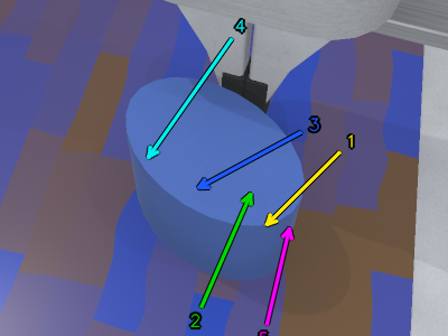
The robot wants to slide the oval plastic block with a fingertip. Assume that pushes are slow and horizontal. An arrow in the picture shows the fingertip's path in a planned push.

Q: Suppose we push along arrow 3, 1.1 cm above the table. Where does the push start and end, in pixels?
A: From [300, 132] to [198, 187]

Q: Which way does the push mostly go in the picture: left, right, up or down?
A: left

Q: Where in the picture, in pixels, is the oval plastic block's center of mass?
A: [211, 181]

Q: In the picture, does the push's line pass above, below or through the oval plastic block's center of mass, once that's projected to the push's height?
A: Above it

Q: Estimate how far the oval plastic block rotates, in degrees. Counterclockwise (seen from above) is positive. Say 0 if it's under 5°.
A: 37
